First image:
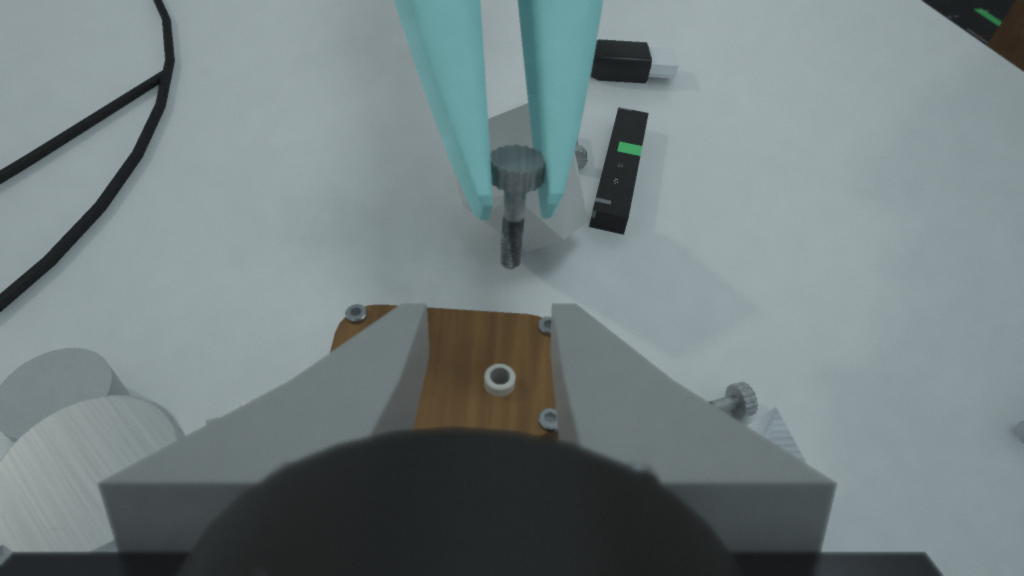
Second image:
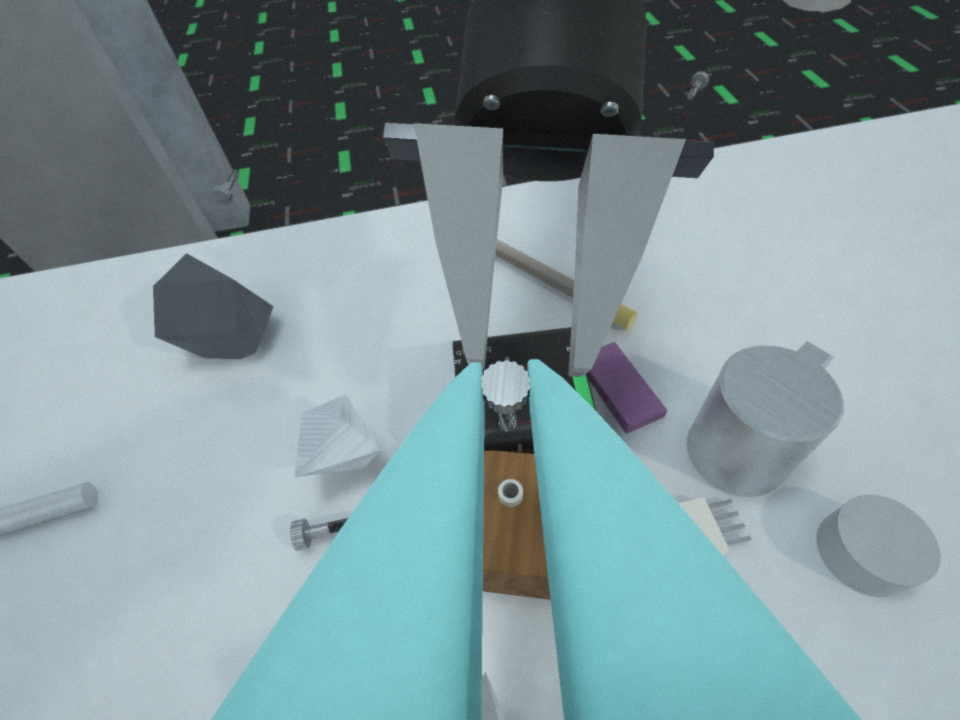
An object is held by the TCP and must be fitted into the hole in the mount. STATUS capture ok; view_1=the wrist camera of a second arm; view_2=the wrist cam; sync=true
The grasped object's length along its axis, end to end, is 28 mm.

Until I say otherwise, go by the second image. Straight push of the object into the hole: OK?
Not yet. Tilt the object's rear end 9° farther from the camera, pivoting on its bottom. Then push it straight in.
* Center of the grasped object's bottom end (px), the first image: x=510, y=263
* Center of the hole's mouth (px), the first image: x=500, y=375
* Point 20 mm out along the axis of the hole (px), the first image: x=504, y=335
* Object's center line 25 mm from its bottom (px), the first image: x=516, y=170
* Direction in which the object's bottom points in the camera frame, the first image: [-0.05, 0.76, 0.65]
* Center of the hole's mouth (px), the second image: x=510, y=490
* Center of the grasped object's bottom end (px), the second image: x=507, y=423
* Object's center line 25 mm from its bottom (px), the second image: x=505, y=387
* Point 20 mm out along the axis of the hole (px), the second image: x=509, y=466
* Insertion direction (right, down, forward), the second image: [0.07, 0.59, 0.80]
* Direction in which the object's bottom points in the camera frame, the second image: [0.07, 0.46, 0.89]
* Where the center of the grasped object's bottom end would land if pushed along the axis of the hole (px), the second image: x=511, y=490
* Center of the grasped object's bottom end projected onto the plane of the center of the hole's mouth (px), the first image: x=499, y=375
